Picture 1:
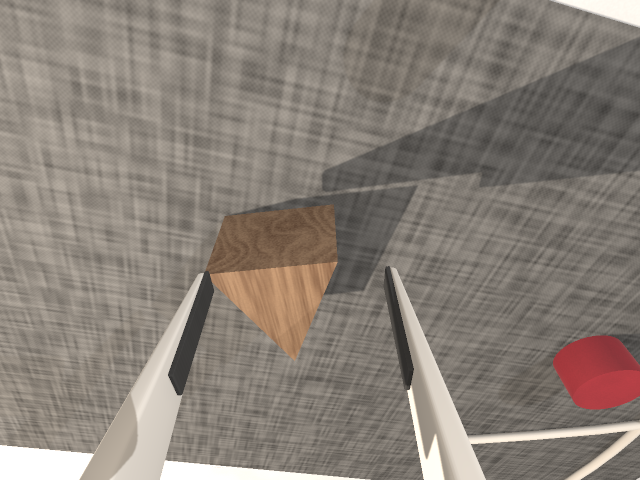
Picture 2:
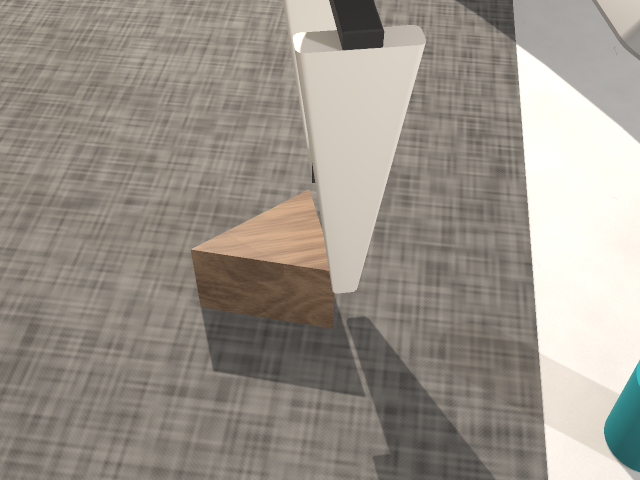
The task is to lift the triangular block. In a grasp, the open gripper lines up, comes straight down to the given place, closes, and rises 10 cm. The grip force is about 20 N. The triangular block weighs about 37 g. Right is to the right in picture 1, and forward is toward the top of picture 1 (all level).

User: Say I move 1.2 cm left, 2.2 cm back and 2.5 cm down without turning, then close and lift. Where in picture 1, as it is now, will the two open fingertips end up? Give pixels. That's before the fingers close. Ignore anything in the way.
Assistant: (205, 278) and (343, 274)

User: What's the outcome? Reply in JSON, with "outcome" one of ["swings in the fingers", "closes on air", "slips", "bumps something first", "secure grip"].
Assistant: {"outcome": "secure grip"}

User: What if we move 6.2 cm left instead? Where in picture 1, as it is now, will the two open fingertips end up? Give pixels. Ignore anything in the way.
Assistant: (35, 281) and (207, 276)
